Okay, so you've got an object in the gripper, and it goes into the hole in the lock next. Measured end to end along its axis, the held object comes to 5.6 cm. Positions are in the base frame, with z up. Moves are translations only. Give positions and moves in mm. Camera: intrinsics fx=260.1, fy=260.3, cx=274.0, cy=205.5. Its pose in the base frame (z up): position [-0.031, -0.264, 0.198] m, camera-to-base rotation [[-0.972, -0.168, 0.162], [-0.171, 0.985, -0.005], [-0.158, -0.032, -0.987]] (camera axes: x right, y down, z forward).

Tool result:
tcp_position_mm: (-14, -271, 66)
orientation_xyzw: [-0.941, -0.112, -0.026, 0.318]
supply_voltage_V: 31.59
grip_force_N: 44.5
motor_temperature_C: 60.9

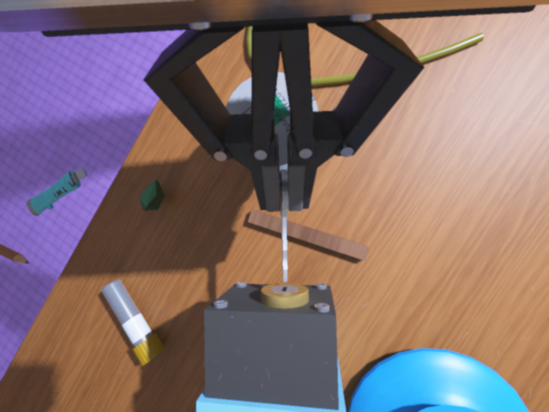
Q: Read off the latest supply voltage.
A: 31.59 V
